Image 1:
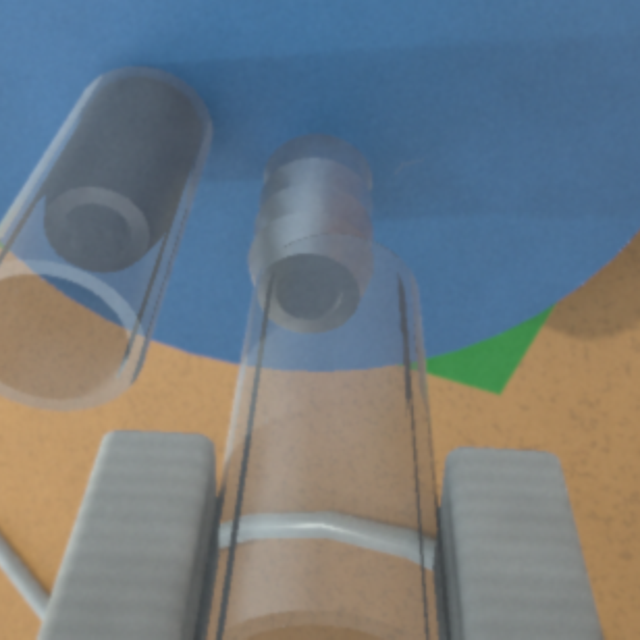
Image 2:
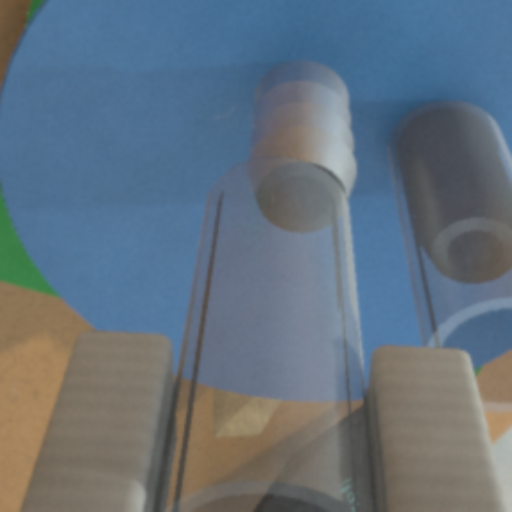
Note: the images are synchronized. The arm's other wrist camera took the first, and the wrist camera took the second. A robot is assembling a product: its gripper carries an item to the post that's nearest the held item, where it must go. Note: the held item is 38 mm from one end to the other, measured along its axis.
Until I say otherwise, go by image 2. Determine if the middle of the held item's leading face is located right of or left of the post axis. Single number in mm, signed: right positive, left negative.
-3

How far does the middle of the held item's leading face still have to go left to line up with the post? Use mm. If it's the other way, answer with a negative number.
-3

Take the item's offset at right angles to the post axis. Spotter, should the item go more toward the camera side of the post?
Yes

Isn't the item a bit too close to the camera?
No
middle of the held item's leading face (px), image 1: (335, 299)
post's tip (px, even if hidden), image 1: (308, 294)
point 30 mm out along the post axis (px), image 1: (286, 560)
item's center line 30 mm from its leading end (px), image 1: (325, 576)
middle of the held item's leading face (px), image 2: (276, 213)
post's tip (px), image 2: (301, 198)
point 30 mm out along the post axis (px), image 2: (303, 426)
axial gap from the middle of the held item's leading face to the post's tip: 2 mm
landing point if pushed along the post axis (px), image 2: (277, 204)
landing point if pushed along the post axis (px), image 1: (336, 288)
